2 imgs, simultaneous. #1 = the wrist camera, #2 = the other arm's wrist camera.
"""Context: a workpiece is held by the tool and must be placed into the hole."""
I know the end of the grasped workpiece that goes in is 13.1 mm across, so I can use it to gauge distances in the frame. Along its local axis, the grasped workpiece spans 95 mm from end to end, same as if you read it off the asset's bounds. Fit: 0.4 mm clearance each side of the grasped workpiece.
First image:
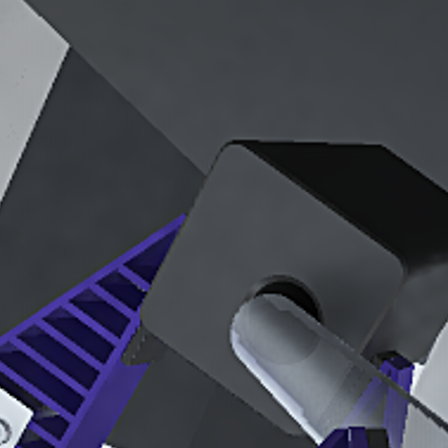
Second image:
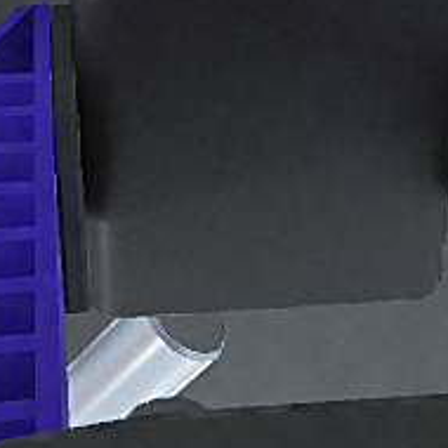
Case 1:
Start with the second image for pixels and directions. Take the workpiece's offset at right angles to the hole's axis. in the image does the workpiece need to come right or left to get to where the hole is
right
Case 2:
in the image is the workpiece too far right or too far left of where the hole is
too far left
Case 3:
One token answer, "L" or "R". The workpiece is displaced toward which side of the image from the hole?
L
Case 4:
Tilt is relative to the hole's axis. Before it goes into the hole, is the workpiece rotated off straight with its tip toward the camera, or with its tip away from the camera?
It's rotated with its tip toward the camera.
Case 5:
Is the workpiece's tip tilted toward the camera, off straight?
Yes.
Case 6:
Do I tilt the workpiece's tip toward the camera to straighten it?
No.
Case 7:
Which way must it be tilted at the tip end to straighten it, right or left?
left
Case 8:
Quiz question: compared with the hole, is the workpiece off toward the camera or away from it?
Away from it
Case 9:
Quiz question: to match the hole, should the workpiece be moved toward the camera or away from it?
Toward it
